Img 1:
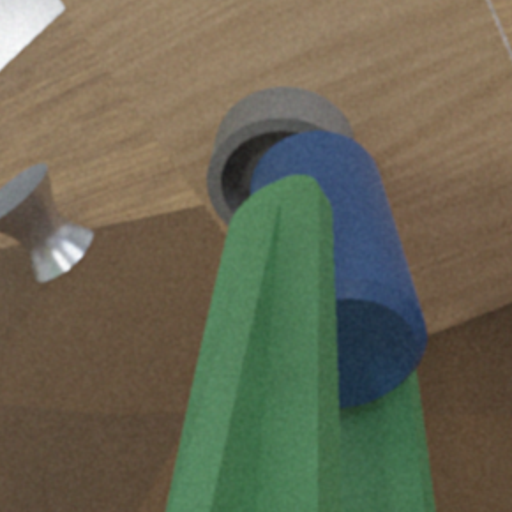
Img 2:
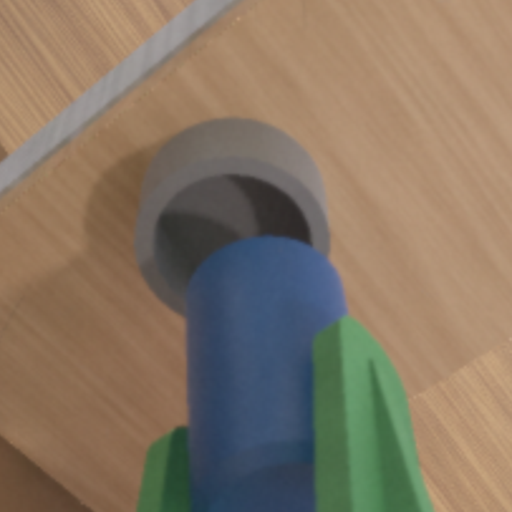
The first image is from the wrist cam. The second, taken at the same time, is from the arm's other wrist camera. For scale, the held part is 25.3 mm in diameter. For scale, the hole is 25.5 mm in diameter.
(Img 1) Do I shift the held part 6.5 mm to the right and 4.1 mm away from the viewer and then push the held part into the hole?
Not yet. That move goes the wrong way. Tilt the held part's tail end 4° to the left and 3° away from the viewer, pivoting on its tip. Shift the held part 6.5 mm to the left and 4.1 mm away from the viewer. Then slide it straight in.
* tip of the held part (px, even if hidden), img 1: (315, 184)
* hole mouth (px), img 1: (282, 185)
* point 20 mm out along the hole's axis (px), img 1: (278, 244)
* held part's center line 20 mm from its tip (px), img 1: (324, 242)
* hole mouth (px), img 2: (232, 247)
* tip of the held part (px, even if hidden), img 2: (264, 296)
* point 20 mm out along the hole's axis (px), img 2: (230, 315)
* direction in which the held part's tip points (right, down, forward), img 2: [-0.07, -0.67, 0.74]
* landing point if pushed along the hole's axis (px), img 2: (263, 278)
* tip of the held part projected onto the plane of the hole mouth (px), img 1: (315, 169)
